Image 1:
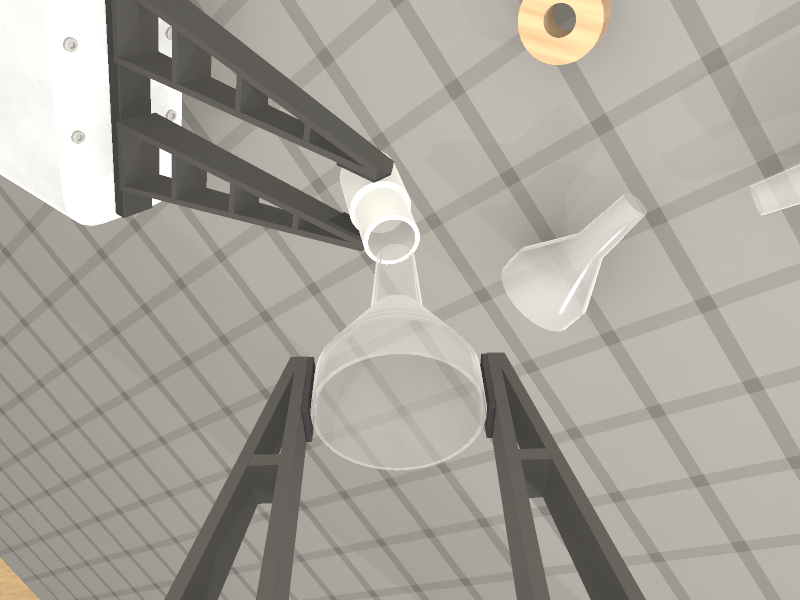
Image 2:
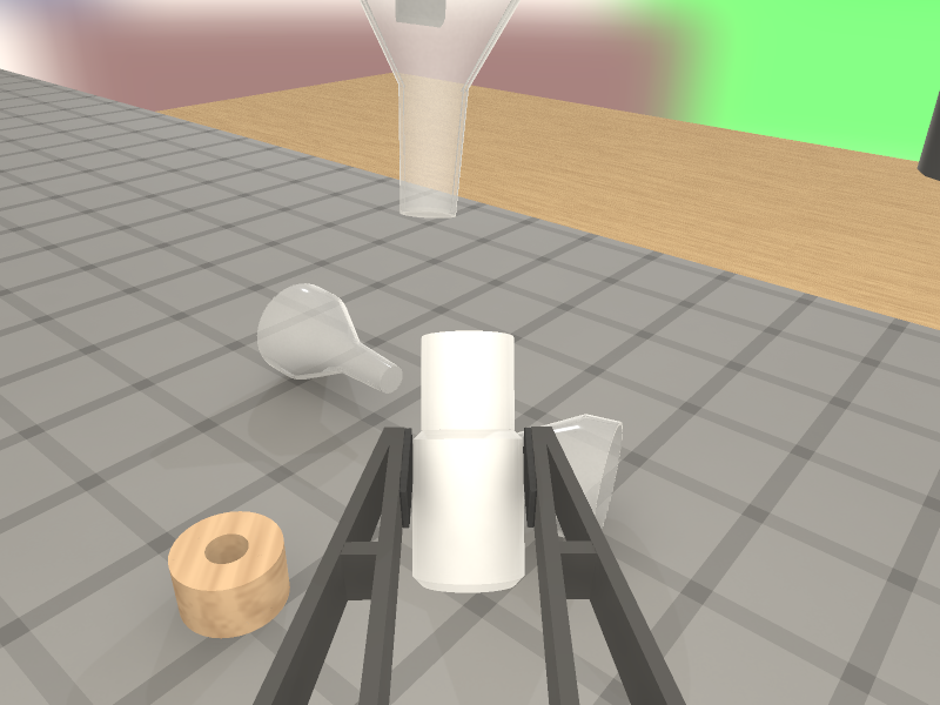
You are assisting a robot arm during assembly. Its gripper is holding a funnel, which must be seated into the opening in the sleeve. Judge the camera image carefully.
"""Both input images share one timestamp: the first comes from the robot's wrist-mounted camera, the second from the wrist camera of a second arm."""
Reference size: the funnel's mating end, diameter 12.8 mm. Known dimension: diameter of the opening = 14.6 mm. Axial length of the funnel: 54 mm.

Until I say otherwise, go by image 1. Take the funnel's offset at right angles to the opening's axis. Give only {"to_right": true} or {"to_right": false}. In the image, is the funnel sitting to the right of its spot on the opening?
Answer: {"to_right": false}
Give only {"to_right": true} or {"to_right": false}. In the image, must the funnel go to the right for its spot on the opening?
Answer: {"to_right": true}
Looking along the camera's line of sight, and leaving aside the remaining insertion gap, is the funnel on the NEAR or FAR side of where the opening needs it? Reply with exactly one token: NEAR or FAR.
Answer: NEAR
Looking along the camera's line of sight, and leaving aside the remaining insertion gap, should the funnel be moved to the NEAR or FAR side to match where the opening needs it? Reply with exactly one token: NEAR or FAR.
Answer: FAR
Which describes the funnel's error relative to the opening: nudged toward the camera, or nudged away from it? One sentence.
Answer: It's nudged toward the camera.
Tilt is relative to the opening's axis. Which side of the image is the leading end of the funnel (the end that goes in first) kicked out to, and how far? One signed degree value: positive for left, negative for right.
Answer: -10°
